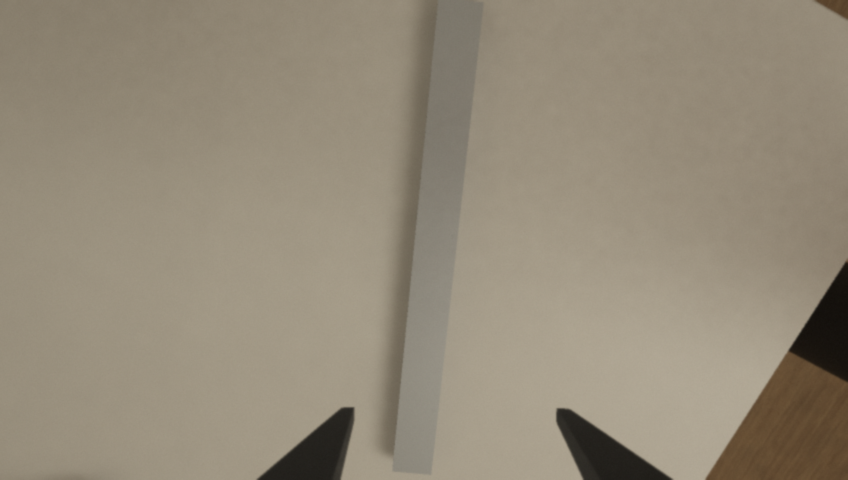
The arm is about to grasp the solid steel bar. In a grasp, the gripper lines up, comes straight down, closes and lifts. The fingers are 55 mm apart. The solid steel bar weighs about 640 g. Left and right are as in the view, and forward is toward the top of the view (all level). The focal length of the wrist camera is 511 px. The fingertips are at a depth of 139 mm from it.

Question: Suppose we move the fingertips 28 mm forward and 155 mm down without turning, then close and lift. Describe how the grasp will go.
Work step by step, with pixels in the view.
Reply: Open fingertips: (388, 230) and (486, 231)
Their height above the table: 7 mm
Way in: clear.
The fingers overlap it by 6 mm from their tips.
Width at the pads: 23 mm
Once gripped, the pads press on it about 5° from head-on.
Weight: about 640 g
Center of mass: (434, 252), 12 mm horizontally from the middle of where it's gripped
The pads can hold that.
Answer: It's held firmly, and lifts cleanly.

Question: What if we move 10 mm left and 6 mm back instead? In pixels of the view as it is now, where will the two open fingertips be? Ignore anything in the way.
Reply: (319, 432) and (520, 433)

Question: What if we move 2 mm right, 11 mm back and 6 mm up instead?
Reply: (360, 461) and (568, 462)

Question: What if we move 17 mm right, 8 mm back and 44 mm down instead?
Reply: (419, 373) and (571, 374)

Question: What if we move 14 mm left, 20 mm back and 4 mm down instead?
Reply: (310, 471) and (501, 472)

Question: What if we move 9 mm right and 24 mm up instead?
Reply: (380, 465) and (623, 467)

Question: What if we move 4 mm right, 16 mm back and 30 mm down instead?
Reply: (380, 413) and (543, 414)

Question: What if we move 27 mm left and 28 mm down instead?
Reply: (283, 371) and (452, 372)

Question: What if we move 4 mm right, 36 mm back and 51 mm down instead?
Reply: (384, 435) and (527, 436)
